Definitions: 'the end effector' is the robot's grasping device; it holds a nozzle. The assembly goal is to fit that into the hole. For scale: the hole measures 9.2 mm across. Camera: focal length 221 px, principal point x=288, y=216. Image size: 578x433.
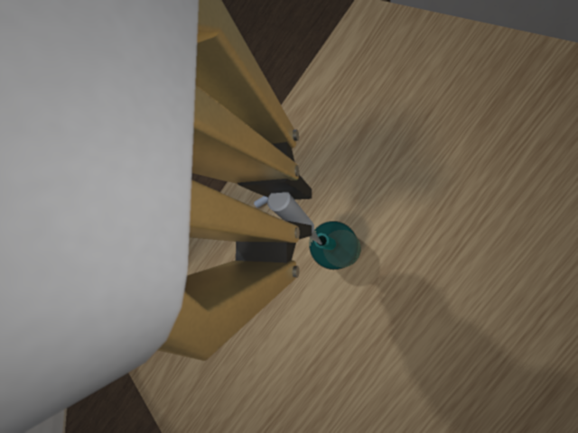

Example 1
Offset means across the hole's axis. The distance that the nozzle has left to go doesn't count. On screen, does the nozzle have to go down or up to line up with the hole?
Up
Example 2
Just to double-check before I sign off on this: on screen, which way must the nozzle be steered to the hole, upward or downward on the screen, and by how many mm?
Upward, 2.6 mm
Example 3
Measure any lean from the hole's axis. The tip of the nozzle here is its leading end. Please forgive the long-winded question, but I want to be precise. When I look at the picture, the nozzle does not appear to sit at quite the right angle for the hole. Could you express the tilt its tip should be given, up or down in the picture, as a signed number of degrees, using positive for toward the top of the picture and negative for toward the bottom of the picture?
+10°
